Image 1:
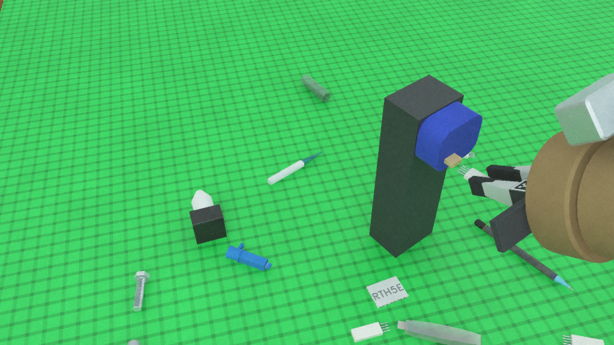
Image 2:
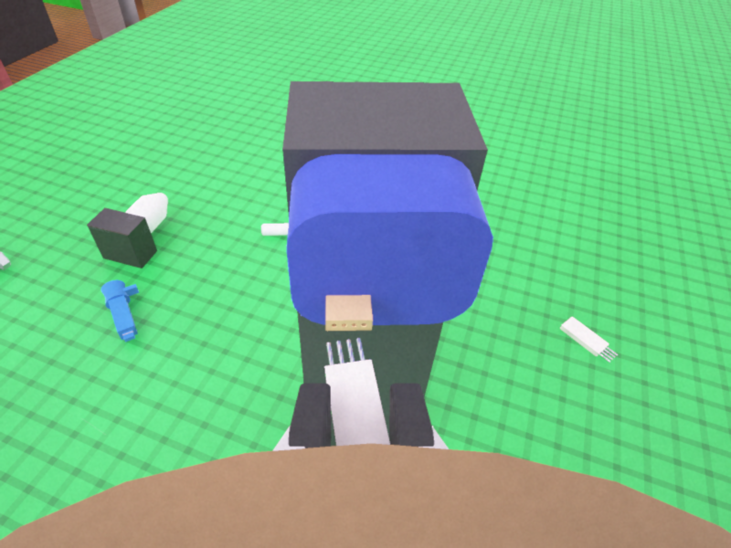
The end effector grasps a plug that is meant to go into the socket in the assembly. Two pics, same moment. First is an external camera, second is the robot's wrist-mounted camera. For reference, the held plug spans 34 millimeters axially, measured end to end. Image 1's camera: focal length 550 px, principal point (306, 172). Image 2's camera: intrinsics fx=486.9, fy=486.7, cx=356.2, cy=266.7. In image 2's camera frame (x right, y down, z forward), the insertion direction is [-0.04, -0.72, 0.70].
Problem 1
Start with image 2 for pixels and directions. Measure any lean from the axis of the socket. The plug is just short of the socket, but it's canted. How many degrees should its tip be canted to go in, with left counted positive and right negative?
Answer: -7°
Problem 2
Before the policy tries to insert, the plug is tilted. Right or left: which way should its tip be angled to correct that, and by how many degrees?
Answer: Right, 7 degrees
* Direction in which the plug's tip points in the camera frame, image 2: [-0.17, -0.71, 0.68]
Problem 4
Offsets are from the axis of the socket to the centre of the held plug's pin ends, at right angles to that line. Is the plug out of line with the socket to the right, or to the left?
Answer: left
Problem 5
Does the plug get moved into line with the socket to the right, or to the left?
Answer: right
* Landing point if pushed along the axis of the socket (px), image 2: (343, 328)
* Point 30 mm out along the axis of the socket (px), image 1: (487, 184)
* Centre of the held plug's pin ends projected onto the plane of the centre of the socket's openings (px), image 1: (455, 165)
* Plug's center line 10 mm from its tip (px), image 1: (470, 174)
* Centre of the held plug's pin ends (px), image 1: (459, 168)
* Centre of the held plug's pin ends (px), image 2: (343, 341)
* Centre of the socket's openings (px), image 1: (457, 163)
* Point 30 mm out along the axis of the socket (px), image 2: (353, 438)
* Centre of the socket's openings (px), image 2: (349, 325)
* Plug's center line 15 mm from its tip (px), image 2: (353, 394)
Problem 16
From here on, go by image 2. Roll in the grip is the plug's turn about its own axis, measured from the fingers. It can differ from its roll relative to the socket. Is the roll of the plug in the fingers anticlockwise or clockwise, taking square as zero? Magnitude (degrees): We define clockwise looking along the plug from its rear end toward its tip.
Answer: 0°
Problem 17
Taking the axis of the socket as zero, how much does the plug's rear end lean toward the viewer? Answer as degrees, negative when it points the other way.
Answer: -1
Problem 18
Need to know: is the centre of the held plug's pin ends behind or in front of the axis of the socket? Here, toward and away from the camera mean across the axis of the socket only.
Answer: Behind
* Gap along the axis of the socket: 4.0 mm
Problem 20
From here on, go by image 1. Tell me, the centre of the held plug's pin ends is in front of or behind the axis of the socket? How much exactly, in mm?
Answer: 0.2 mm in front
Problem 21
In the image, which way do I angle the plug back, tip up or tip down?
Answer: Tip up
